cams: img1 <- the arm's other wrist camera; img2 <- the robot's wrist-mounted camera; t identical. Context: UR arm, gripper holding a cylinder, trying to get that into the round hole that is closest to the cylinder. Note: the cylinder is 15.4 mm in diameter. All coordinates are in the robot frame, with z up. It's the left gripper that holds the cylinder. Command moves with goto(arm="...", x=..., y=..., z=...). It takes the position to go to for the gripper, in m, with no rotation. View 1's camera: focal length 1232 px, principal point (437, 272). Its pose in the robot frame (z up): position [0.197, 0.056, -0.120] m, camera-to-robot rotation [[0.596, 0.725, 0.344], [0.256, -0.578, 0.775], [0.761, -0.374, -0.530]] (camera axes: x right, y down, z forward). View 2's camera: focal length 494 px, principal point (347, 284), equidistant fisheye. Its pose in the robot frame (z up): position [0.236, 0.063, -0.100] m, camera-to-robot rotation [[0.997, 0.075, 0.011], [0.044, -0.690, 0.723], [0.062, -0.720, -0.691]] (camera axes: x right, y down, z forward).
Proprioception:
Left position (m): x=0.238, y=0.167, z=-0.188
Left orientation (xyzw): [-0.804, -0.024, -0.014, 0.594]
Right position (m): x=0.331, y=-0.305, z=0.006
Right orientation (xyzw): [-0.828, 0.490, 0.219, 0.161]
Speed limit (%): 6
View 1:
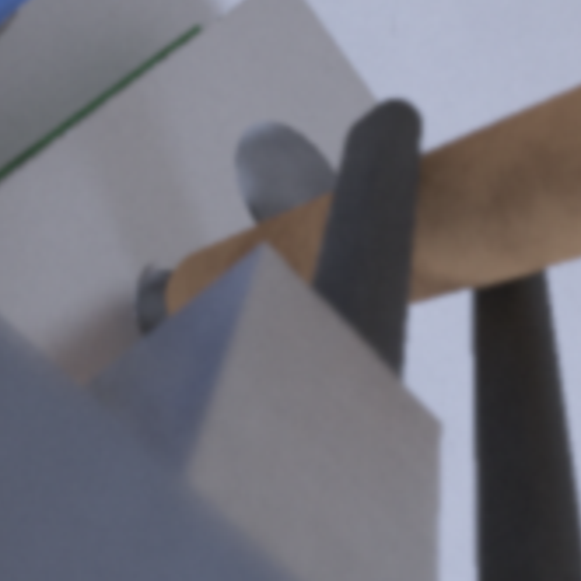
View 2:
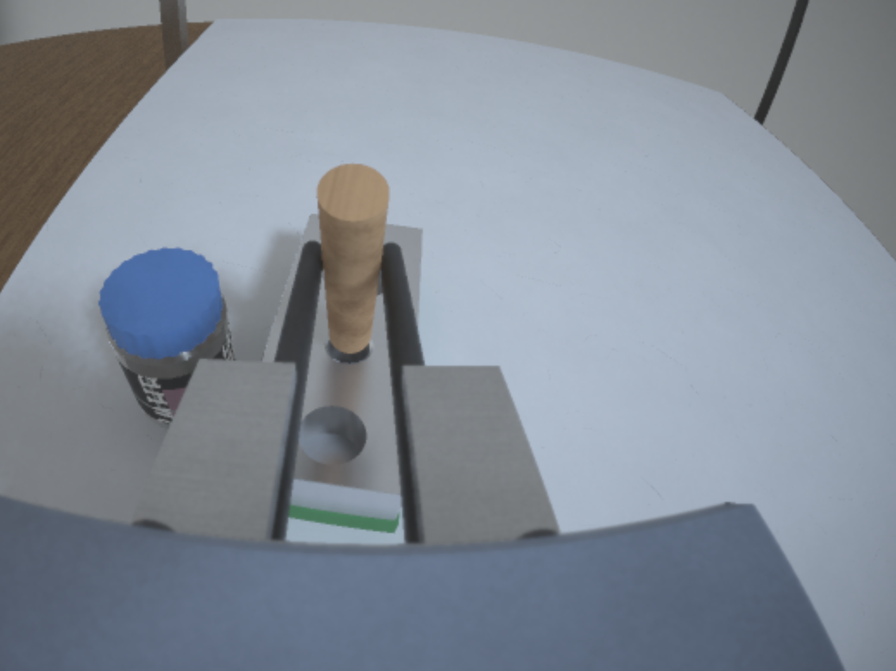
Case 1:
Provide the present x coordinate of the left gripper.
0.238
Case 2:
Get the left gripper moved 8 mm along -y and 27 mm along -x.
goto(arm="left", x=0.211, y=0.159, z=-0.188)
